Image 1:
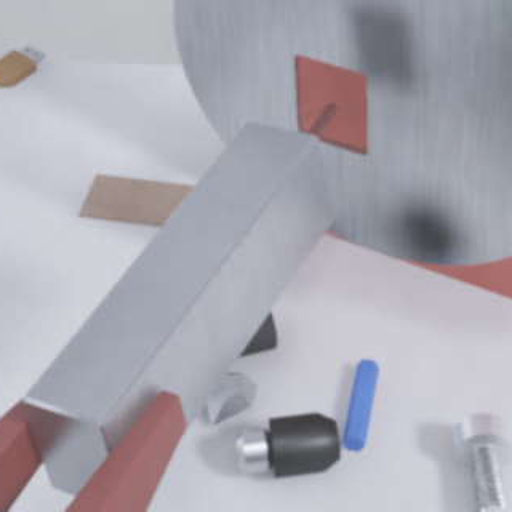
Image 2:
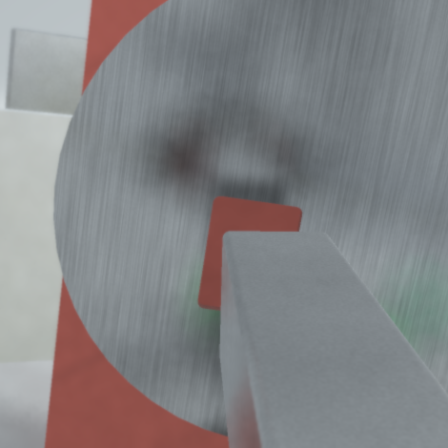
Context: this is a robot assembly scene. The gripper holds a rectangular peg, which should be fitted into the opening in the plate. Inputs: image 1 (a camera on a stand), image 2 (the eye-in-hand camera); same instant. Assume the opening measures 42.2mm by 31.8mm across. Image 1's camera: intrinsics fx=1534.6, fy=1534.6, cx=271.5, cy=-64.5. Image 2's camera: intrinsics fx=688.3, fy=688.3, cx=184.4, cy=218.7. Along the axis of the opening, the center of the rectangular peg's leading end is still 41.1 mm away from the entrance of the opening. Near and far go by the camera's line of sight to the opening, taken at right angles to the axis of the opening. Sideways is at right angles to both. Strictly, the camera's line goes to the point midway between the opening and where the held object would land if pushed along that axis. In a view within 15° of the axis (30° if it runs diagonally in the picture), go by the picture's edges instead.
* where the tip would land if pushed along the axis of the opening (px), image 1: (339, 106)
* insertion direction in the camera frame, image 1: [0.47, -0.51, 0.72]

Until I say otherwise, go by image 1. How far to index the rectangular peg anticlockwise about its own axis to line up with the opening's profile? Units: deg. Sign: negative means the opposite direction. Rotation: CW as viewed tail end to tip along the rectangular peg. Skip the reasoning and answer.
-8

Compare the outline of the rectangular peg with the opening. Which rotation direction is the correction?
Clockwise
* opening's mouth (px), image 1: (331, 105)
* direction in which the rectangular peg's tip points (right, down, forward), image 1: [0.47, -0.51, 0.72]
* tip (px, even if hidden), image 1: (290, 170)
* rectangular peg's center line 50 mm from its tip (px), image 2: (299, 374)

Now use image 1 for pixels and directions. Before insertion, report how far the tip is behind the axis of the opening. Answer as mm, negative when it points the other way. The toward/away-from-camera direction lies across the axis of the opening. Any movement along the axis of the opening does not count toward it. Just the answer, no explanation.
-2.5

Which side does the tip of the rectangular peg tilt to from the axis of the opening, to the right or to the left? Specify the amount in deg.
0 deg
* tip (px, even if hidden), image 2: (272, 297)
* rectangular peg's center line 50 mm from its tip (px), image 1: (225, 258)
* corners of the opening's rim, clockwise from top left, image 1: (293, 53), (367, 74), (368, 157), (297, 134)
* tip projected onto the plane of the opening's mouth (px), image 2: (259, 257)
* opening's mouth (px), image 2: (249, 258)
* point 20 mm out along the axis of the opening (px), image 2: (254, 276)

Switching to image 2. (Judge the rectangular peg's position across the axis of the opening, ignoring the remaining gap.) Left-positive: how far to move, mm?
3.5 mm

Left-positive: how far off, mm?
-3.5 mm
